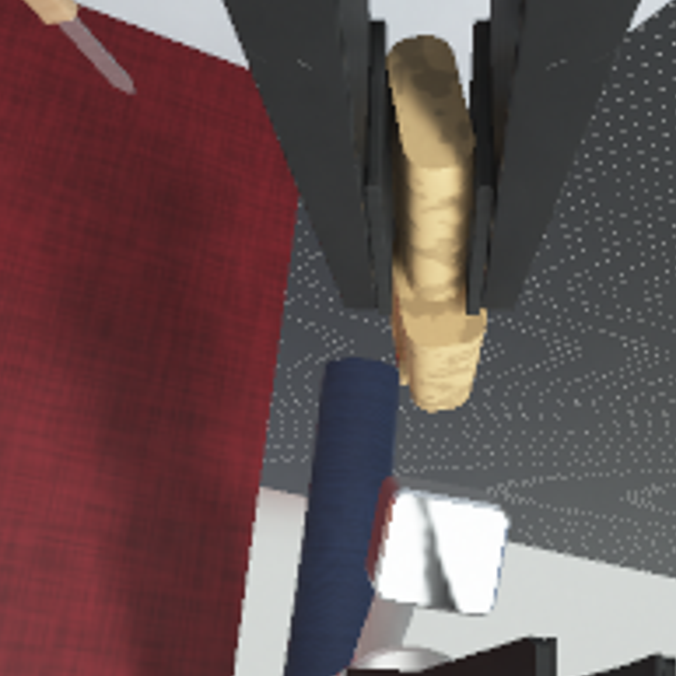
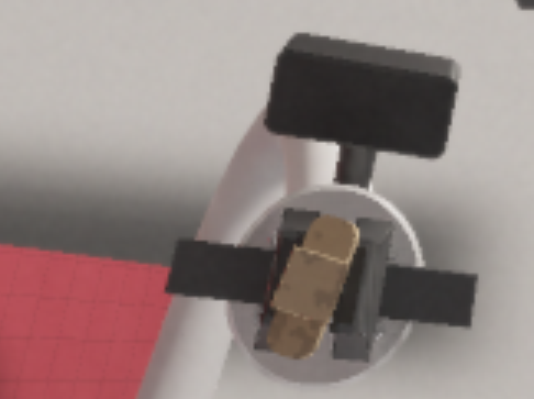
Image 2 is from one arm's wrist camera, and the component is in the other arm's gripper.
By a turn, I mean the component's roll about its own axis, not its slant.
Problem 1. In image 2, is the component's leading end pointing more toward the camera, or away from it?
toward
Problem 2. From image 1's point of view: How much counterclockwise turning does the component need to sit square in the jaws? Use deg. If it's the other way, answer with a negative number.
-11
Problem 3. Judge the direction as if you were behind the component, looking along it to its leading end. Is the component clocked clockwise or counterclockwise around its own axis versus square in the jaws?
counterclockwise
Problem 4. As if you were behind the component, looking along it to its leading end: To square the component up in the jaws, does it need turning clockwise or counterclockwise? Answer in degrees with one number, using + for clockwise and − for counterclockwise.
11
